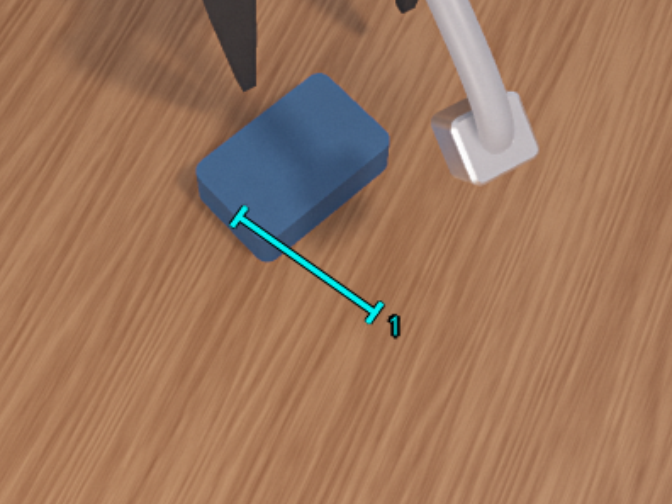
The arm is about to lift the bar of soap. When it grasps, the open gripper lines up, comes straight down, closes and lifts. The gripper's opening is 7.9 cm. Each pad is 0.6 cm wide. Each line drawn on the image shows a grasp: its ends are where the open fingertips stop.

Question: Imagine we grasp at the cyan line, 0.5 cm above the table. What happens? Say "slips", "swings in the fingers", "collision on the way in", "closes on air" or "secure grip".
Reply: collision on the way in
